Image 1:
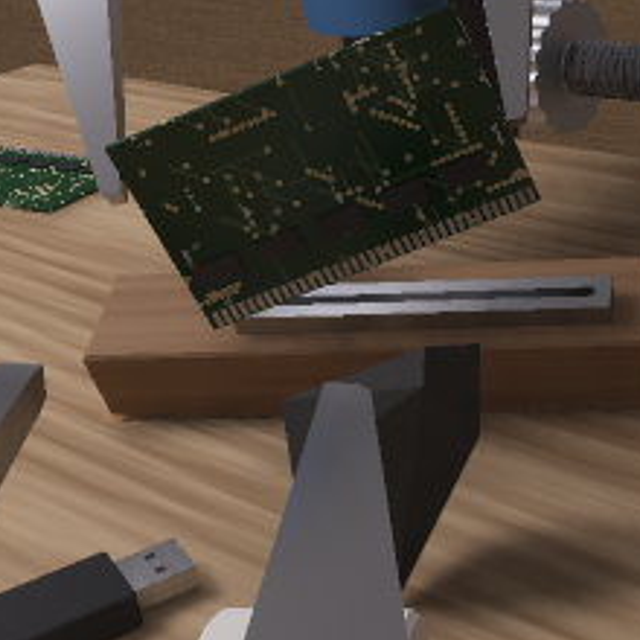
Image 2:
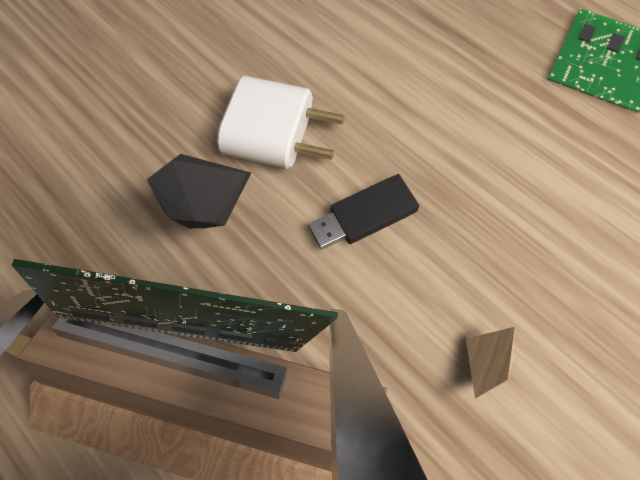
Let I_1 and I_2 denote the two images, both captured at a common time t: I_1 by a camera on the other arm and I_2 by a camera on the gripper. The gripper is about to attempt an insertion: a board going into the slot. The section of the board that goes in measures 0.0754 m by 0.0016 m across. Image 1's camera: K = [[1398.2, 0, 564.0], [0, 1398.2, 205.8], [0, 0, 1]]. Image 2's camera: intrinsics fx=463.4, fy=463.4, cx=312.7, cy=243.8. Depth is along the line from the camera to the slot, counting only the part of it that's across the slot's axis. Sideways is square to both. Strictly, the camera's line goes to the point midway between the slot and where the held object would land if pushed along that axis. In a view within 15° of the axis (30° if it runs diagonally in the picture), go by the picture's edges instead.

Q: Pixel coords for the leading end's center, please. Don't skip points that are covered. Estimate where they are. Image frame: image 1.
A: (376,264)
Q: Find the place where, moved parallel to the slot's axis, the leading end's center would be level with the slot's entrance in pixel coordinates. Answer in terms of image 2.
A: (188,350)
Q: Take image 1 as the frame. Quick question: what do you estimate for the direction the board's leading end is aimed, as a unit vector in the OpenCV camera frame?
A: [0.37, 0.82, 0.43]
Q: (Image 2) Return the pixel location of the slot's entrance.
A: (167,347)
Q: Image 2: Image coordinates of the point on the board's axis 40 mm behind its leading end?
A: (186,297)
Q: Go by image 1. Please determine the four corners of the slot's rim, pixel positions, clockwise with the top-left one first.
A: (254,297), (592,286), (591,295), (251,306)
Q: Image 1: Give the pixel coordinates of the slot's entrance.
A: (419,296)
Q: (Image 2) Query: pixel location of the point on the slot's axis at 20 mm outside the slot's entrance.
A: (156,315)
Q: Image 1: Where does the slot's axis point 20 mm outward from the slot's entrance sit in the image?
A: (401,231)
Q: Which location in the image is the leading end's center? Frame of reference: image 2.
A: (183,333)
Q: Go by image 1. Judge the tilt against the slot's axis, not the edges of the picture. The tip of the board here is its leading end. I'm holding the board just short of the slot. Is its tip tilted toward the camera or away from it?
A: Toward the camera.
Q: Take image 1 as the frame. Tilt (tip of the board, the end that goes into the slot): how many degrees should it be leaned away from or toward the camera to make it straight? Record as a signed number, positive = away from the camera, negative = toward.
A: 19°
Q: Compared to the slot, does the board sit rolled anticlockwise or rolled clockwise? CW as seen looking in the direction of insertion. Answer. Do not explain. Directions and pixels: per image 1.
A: anticlockwise
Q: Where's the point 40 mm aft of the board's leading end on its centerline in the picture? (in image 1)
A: (290,102)
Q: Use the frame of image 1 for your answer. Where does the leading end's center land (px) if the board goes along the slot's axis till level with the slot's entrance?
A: (386,300)
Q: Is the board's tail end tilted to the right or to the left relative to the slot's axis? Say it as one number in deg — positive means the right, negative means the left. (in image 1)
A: -10
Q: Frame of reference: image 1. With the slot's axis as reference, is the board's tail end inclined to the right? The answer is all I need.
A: no
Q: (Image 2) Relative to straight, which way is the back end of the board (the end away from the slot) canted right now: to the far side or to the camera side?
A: Camera side
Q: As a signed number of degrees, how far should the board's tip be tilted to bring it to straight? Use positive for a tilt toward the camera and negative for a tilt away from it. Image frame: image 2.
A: +21°
